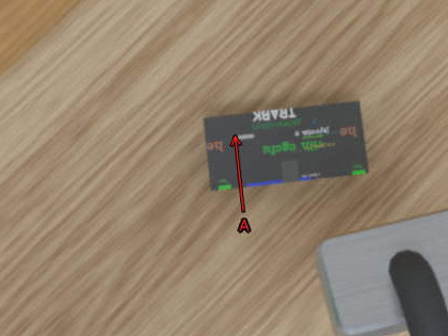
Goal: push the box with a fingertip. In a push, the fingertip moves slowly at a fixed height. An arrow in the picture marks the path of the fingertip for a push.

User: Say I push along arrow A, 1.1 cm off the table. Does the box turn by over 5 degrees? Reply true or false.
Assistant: true
